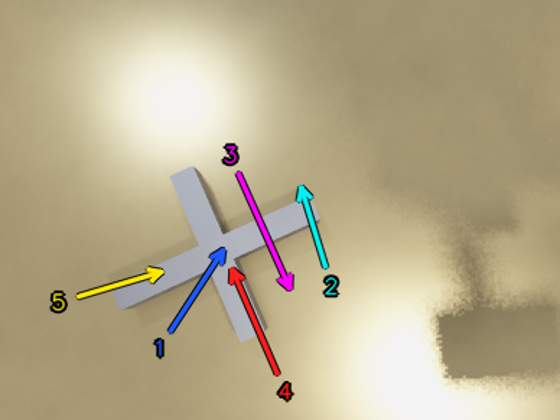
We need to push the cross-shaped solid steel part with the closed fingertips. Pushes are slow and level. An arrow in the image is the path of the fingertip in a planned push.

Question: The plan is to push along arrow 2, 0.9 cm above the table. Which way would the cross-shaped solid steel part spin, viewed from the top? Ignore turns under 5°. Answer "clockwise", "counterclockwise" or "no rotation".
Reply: counterclockwise

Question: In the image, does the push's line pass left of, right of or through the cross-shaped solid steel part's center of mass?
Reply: Right of it

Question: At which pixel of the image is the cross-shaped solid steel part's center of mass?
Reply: [219, 253]

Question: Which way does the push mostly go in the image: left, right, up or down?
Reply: up
